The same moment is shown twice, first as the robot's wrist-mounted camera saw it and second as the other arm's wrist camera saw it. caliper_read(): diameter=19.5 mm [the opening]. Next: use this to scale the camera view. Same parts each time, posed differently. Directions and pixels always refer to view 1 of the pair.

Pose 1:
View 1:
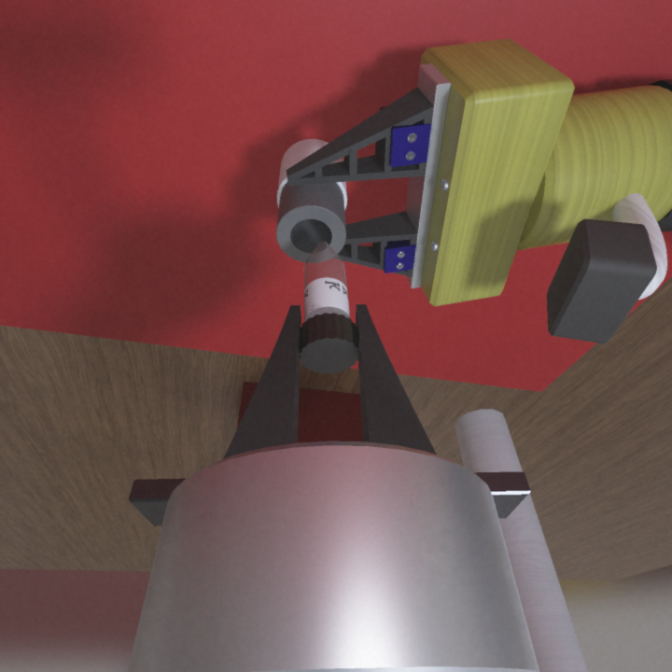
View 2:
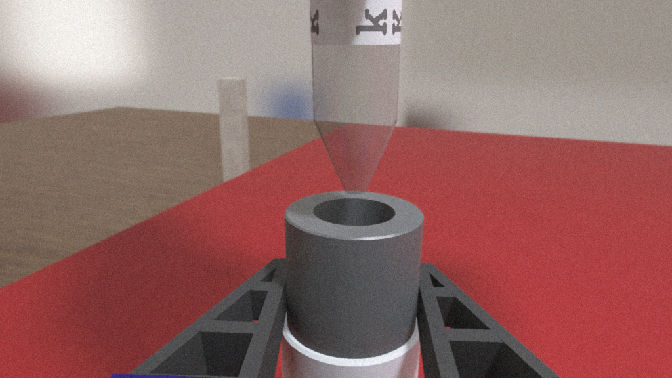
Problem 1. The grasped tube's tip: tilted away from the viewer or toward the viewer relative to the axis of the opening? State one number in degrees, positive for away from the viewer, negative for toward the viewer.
-1
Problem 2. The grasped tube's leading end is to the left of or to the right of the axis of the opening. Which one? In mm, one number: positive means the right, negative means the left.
5.4
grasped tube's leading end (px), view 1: (322, 244)
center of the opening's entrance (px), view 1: (311, 236)
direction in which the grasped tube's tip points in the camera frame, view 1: [-0.06, -0.78, 0.63]

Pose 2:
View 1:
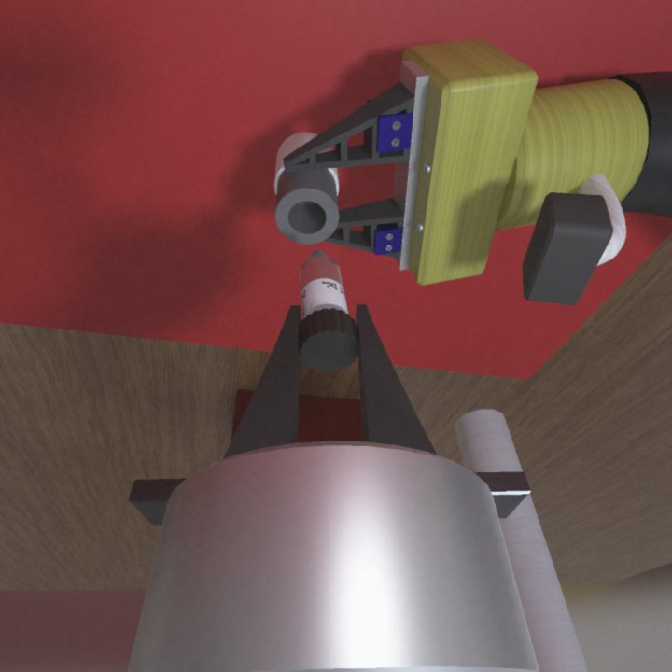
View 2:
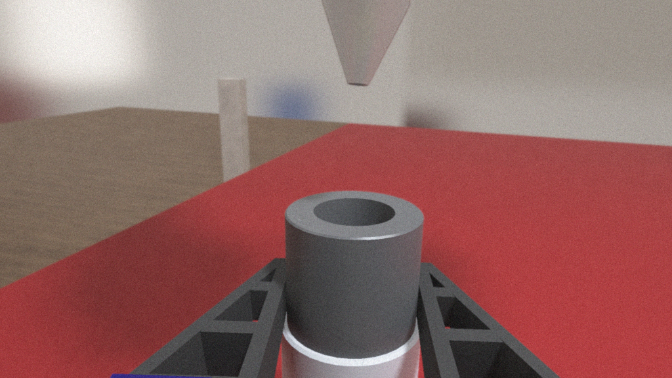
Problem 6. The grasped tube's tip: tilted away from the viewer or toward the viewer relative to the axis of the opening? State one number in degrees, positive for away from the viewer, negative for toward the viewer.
4
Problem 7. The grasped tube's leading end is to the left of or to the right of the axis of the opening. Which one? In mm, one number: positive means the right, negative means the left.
4.5
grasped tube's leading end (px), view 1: (317, 253)
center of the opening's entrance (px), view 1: (307, 218)
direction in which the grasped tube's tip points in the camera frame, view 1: [-0.10, -0.70, 0.71]

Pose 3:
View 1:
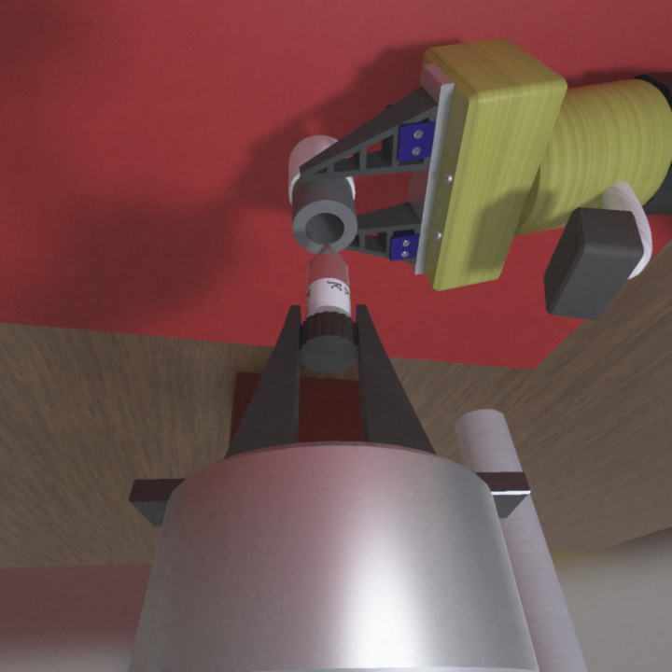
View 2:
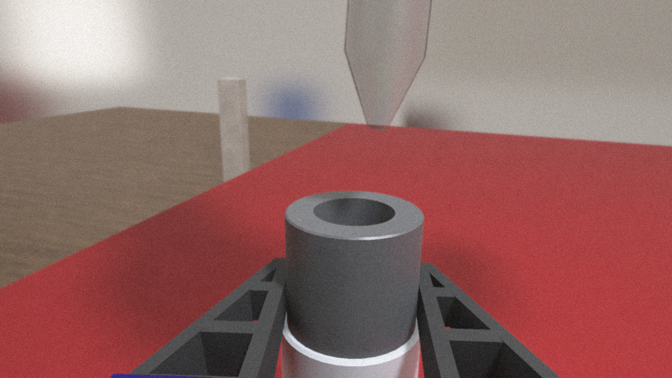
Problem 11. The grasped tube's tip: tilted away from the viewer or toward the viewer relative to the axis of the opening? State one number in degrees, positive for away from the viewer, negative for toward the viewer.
3
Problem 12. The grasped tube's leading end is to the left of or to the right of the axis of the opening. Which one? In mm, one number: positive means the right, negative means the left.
0.5
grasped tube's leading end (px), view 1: (327, 248)
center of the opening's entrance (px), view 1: (324, 229)
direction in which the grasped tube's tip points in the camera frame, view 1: [-0.02, -0.75, 0.66]

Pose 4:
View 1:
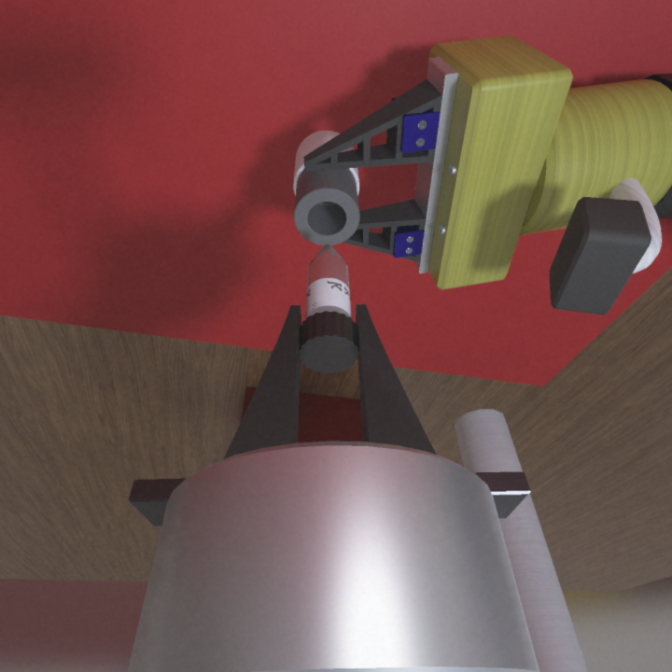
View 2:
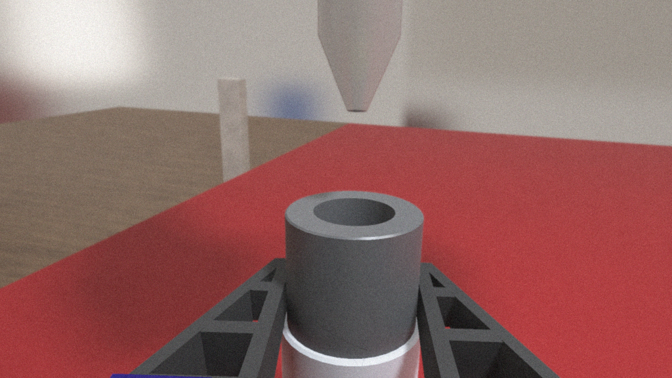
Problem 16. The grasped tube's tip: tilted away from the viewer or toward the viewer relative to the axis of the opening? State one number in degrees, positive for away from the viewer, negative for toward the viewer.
0
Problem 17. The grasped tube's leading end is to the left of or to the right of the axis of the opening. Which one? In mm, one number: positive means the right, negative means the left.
0.0
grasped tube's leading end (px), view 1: (327, 248)
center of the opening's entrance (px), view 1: (327, 219)
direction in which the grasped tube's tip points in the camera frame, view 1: [-0.02, -0.75, 0.66]

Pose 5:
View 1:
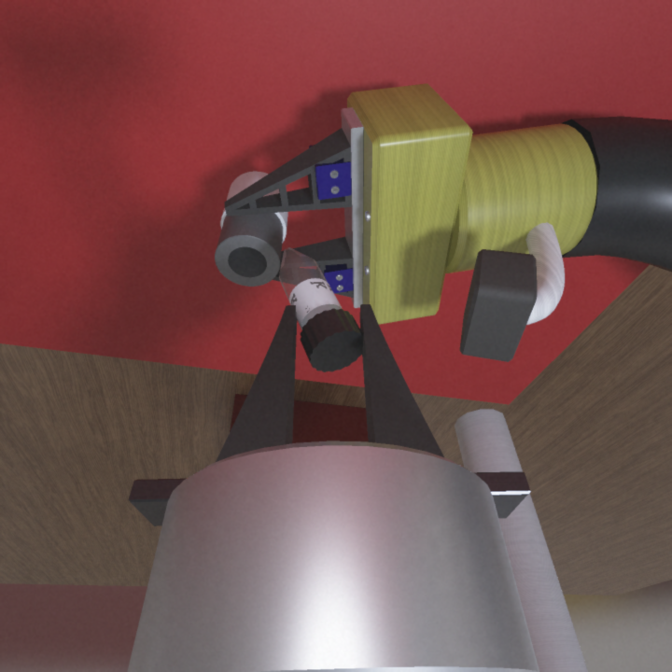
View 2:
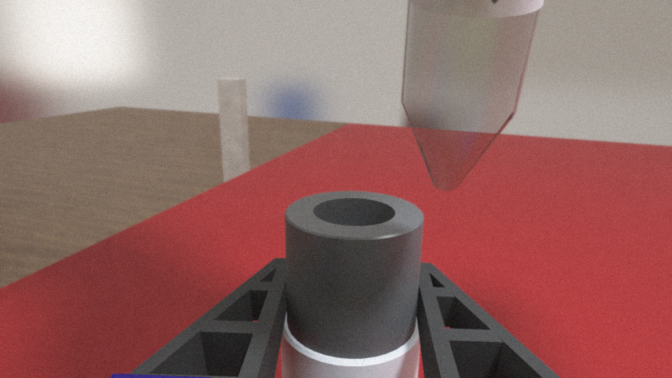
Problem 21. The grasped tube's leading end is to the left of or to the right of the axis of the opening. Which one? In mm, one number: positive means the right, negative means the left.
18.4
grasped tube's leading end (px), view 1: (288, 251)
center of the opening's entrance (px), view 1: (247, 262)
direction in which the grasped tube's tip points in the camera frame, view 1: [-0.36, -0.70, 0.62]
